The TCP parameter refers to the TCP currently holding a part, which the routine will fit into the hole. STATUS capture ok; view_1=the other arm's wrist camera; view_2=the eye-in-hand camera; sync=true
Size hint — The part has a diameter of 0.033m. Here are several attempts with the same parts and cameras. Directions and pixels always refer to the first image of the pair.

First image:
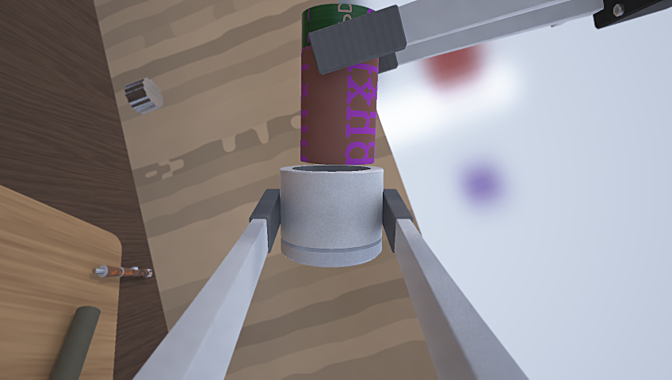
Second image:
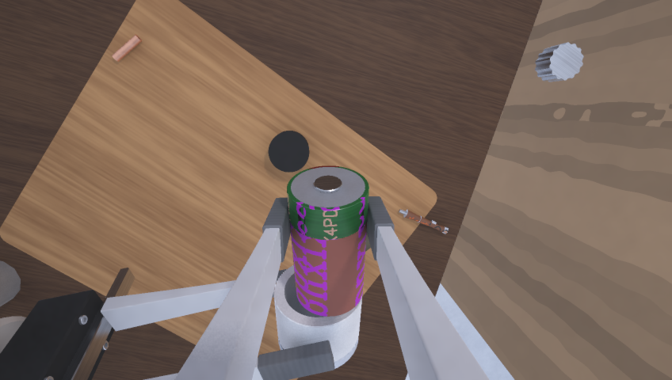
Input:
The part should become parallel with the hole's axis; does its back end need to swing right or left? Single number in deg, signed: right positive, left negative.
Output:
-1.3
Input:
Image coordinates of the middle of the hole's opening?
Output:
(331,168)
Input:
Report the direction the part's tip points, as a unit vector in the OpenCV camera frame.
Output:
[-0.03, 0.99, 0.16]

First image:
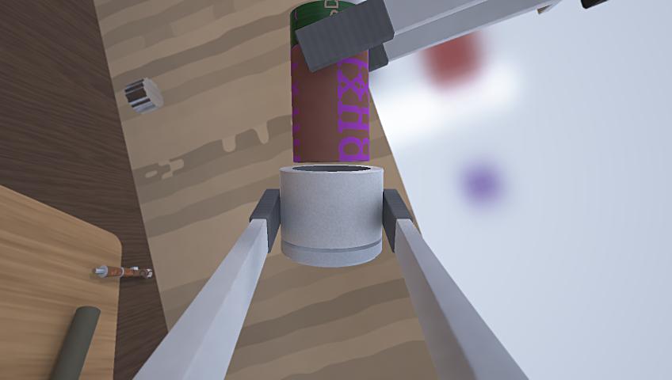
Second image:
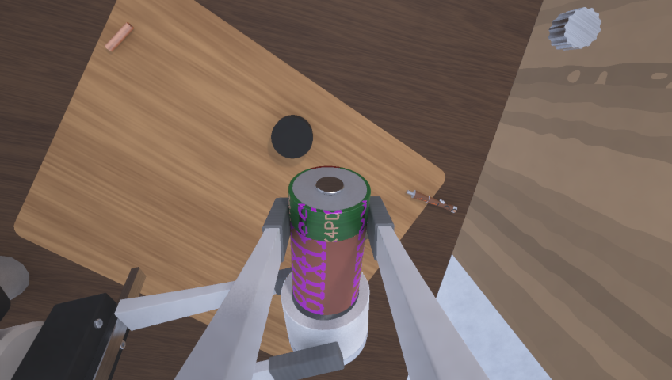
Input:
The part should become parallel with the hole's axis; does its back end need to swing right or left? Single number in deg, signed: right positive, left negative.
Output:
+1.1
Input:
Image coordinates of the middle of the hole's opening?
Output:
(331,168)
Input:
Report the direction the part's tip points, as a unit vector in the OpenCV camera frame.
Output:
[0.02, 1.00, 0.06]
